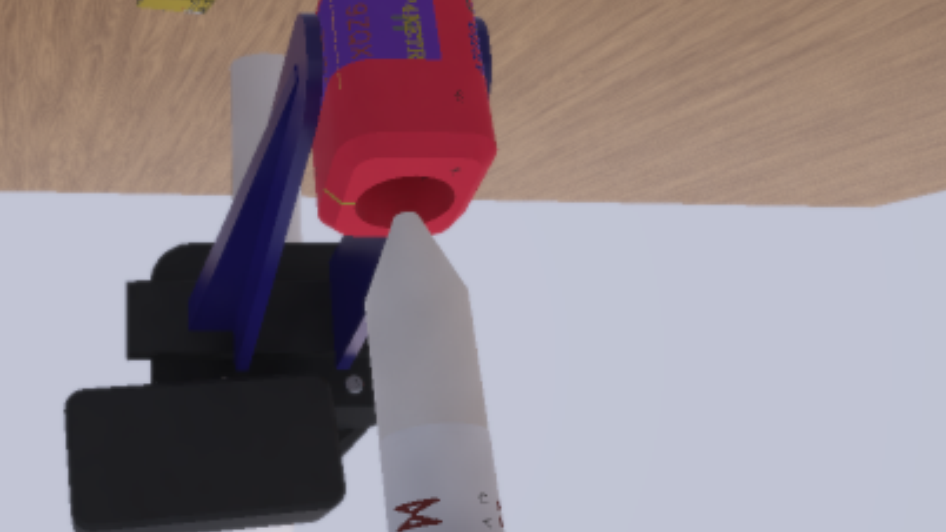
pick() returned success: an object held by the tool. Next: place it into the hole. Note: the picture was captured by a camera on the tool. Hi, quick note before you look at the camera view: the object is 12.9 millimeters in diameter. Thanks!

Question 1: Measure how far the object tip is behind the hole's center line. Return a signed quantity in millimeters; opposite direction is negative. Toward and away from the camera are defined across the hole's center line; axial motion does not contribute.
-15
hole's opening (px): (404, 203)
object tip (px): (406, 218)
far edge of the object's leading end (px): (406, 224)
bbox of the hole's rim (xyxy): [354, 176, 454, 227]
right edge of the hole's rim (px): (454, 195)
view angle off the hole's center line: 60°
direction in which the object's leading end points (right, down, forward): [-0.05, -0.92, 0.38]
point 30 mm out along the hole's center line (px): (428, 395)
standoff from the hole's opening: 11 mm
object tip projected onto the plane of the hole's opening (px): (397, 147)
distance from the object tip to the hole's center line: 15 mm
